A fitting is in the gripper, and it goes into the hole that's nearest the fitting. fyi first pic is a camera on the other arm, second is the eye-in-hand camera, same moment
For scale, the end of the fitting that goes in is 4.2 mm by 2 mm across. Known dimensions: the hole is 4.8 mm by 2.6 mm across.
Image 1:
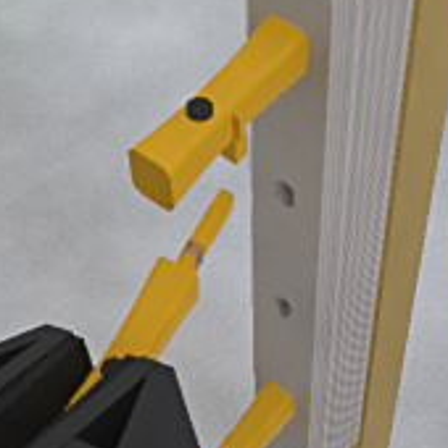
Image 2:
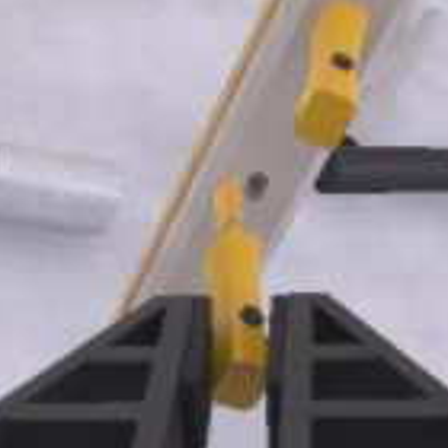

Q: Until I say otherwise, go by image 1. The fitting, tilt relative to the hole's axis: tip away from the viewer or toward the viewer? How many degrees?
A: 5° away
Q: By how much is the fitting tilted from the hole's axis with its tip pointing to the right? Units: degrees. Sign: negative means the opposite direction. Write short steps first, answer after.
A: Tip at [226, 199]
20 mm back along its center line: [141, 340]
If it were straight, that would be at [110, 323]
The difference has a component of 34.5 px to the right
At about 9.52 px/mm, that's 34.5 / 9.52 = 3.6 mm
Its tail end leans asin(3.6 / 20) = 10° that way, so its tip points to the left
Final answer: -10
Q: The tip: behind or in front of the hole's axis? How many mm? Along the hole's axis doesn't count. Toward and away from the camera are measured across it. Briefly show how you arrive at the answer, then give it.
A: Image 1: tip at [226, 199], hole at [284, 194]
Image 2: tip at [226, 189], hole at [255, 186]
Let g be the gap along the axis, d the offset away from image 1's camera, and s the offset to the right in image 1
s ≈ -4.5 mm
In image 1 it looks 5.0 mm out along the axis: 0.88 g + 0.47 d + 0.01 s = 5.0
In image 2 it looks -3.5 mm across the axis (right is positive): -0.58 d + 0.81 s = -3.5
Solving: g = 5.9 mm, d = -0.3 mm
Final answer: 0.3 mm in front
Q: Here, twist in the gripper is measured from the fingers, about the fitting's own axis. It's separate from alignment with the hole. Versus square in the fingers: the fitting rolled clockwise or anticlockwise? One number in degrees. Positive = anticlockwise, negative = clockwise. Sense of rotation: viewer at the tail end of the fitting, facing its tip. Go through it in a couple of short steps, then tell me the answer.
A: Across its tip, its midline runs from [218, 196] to [234, 203]
Square in the fingers, that would run from [219, 198] to [233, 200]
So it's rolled about 29° clockwise
Final answer: -29
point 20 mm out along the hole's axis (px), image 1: [175, 314]
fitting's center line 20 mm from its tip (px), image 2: [235, 300]
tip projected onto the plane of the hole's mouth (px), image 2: [232, 163]
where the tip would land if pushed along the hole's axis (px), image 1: [256, 166]
